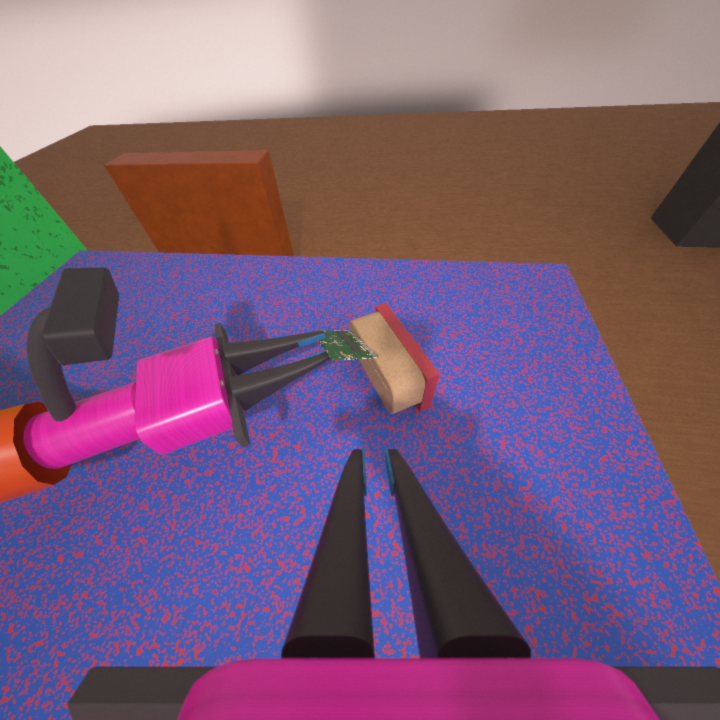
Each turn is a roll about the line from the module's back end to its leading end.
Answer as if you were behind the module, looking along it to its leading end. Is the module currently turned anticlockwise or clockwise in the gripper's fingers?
Anticlockwise
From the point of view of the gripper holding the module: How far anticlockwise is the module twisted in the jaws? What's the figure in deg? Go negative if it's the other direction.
21.9
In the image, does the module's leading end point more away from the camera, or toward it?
Away
